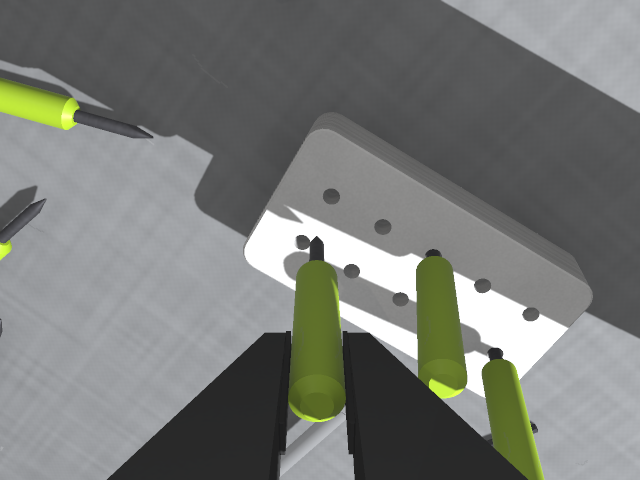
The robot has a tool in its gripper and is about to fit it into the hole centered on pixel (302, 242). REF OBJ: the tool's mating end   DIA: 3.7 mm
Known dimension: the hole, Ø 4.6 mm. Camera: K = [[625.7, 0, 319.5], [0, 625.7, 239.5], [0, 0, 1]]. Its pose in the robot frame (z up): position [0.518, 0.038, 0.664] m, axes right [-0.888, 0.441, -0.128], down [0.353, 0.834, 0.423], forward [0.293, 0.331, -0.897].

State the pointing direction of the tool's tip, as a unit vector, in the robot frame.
[0.14, -0.02, -0.99]

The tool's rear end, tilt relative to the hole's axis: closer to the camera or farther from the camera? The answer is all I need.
closer

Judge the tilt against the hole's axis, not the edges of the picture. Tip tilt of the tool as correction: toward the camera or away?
As correction, the tip should be tilted 5° toward the camera.

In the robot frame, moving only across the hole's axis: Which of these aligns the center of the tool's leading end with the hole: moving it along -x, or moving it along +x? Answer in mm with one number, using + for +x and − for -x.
5.9

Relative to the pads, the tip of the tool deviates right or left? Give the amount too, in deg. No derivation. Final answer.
0°

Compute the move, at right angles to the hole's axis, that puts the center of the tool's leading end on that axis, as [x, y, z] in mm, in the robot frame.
[5.9, 1.5, 0.0]

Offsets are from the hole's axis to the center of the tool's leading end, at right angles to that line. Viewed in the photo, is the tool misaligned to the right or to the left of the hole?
Right

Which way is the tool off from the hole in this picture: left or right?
right

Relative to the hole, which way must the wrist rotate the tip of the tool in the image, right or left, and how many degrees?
Right, 7 degrees

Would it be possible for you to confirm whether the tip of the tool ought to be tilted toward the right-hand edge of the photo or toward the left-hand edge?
It ought to be tilted toward the right-hand edge.

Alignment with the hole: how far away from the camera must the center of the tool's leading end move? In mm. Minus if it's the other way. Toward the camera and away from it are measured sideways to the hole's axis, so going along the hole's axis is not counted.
5.1

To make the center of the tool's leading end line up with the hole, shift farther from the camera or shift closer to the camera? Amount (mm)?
farther, 5.1 mm

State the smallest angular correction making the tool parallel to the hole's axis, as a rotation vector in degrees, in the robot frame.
[1, 8, 0]
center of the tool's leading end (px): [316, 237]
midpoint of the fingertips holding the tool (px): [316, 344]
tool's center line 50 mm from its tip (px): [316, 337]
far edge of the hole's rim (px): [299, 249]
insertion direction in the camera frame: [0.13, -0.42, 0.90]
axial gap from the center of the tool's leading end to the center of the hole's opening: 4.3 mm
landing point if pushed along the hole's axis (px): [318, 230]
